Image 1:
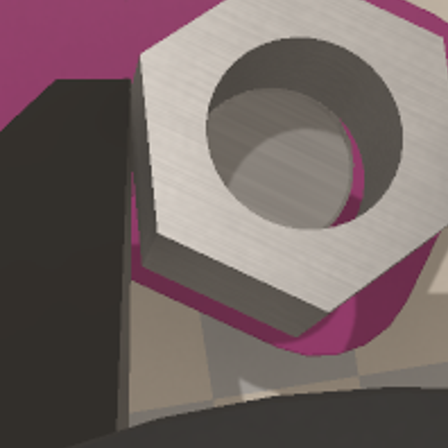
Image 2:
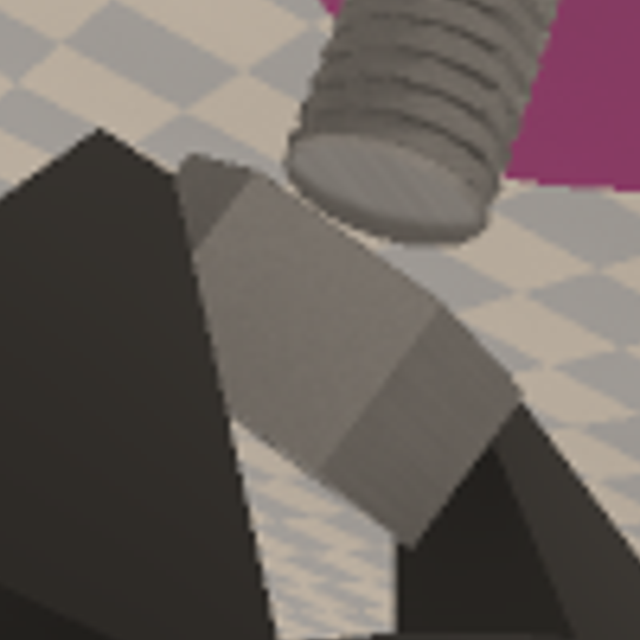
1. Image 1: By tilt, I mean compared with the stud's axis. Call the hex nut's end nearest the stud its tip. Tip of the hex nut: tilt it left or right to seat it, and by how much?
Right by 8°

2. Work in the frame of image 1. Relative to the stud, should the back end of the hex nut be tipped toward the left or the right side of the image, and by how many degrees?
Toward the left side, 8 degrees

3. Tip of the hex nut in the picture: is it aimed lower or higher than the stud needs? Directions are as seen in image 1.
lower

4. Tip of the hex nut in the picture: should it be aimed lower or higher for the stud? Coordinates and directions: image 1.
higher
